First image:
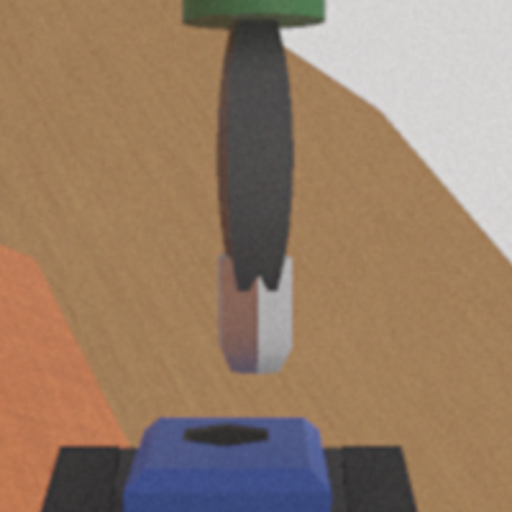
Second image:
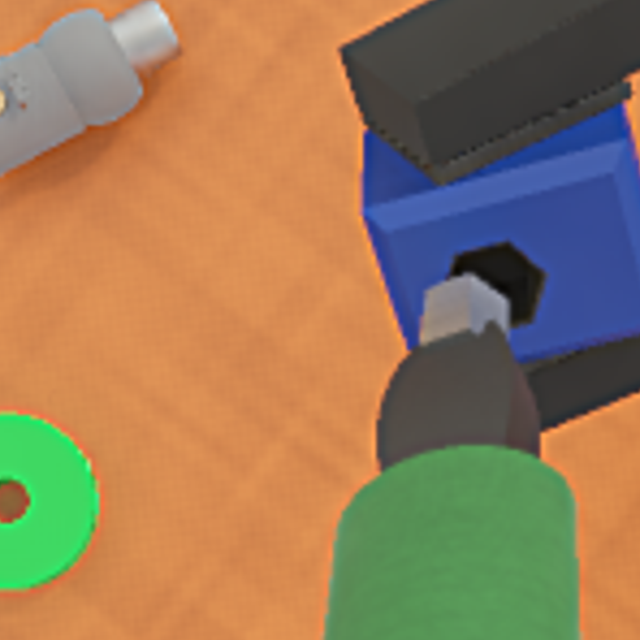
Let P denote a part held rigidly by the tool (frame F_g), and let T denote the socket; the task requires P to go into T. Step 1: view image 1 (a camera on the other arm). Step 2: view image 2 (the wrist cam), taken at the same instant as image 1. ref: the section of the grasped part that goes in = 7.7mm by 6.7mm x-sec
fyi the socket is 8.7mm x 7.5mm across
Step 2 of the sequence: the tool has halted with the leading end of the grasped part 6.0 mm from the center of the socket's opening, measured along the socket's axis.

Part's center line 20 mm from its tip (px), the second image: (459, 434)
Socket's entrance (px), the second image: (493, 289)
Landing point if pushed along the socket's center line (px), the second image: (464, 267)
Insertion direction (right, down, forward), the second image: [0.01, -0.61, 0.79]
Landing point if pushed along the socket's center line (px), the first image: (254, 429)
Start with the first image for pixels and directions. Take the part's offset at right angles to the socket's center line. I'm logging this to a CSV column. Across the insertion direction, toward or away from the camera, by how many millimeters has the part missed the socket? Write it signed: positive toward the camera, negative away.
-1.8
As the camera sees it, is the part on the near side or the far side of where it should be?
the far side
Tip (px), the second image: (465, 302)
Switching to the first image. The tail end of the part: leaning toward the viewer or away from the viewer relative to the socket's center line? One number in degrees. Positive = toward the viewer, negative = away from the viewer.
-2
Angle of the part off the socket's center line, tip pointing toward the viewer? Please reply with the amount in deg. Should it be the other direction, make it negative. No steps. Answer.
2
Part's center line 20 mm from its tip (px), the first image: (253, 158)
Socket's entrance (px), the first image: (226, 434)
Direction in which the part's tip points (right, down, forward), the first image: [0.00, 0.98, 0.19]
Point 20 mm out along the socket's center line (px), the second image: (499, 413)
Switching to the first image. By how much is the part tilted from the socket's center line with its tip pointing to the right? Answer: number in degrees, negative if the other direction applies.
0
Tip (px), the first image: (253, 369)
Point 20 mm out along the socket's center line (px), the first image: (225, 225)
